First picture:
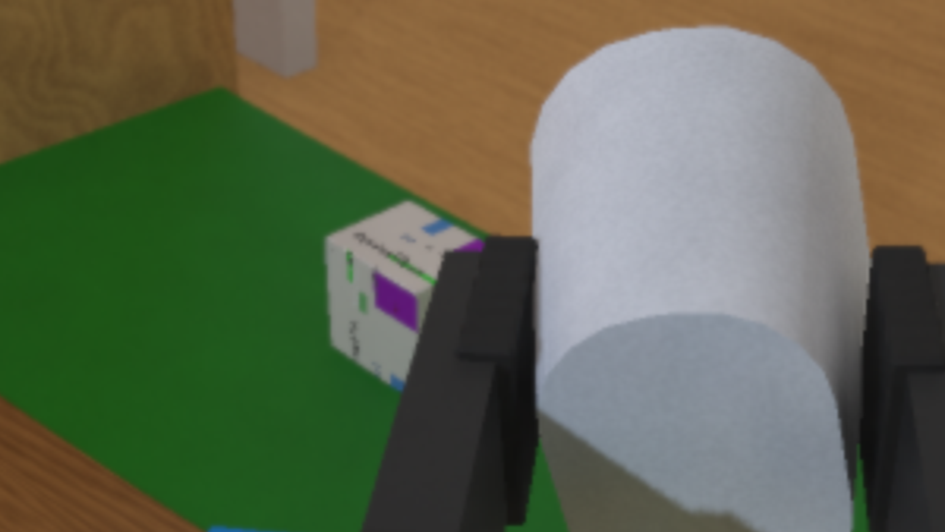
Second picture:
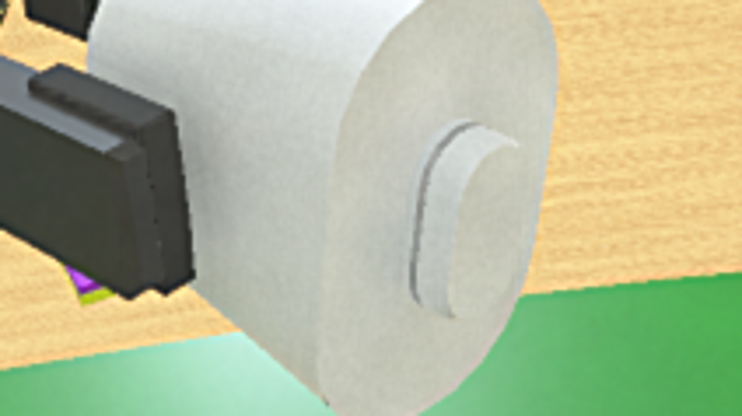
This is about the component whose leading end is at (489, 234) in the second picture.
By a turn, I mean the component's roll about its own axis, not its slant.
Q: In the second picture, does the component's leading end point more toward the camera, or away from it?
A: Toward
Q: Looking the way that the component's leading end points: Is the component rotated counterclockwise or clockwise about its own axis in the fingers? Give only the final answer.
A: Counterclockwise
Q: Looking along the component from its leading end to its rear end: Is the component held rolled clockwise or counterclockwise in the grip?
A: Clockwise
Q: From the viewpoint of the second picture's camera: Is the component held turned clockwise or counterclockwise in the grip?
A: Clockwise
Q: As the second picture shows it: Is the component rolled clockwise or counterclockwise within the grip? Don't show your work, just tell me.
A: Clockwise
